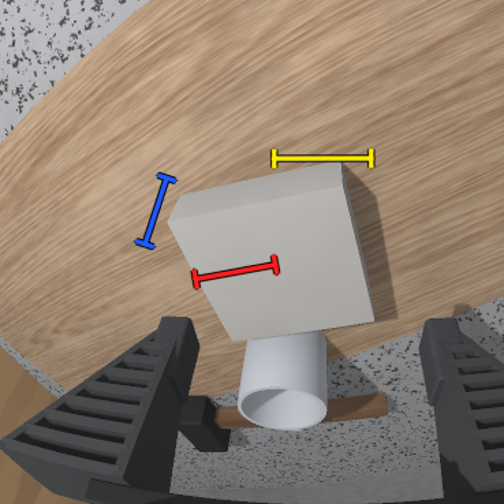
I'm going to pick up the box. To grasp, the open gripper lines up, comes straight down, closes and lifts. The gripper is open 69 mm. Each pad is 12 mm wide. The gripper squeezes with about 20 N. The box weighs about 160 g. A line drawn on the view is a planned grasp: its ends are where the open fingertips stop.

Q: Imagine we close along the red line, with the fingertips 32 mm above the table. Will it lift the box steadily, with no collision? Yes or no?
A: No
